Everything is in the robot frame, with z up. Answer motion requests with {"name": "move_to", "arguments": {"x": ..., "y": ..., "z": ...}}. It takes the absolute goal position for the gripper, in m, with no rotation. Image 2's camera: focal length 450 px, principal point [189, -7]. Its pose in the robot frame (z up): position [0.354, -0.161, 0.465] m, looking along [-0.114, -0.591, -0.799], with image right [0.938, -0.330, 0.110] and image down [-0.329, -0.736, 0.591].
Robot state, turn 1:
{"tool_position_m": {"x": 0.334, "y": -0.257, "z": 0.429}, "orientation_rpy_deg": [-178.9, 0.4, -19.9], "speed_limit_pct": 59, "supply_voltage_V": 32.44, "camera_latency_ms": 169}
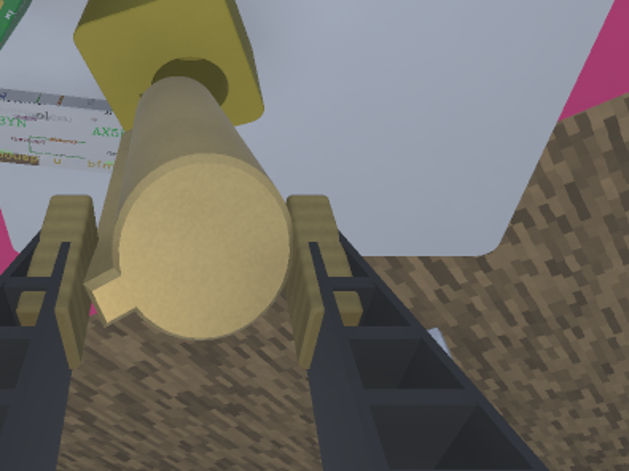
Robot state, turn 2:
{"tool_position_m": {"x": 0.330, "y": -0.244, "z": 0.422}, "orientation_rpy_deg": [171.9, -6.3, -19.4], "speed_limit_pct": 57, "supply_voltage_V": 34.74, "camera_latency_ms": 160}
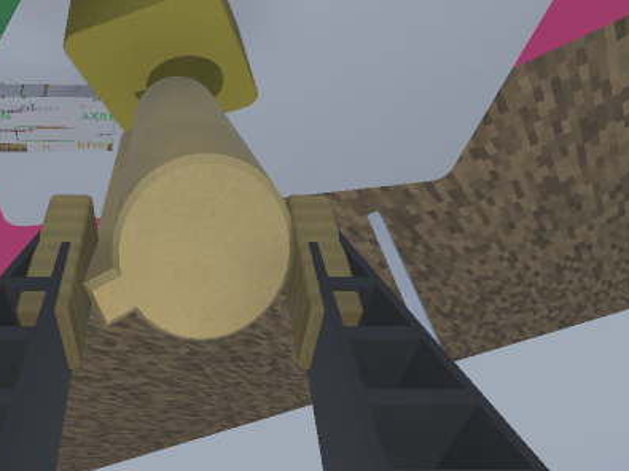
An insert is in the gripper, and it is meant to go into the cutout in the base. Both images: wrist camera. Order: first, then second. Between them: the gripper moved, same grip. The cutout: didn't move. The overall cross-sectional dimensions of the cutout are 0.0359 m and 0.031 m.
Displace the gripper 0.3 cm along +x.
{"name": "move_to", "arguments": {"x": 0.333, "y": -0.244, "z": 0.422}}
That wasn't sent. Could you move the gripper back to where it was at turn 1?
{"name": "move_to", "arguments": {"x": 0.334, "y": -0.257, "z": 0.429}}
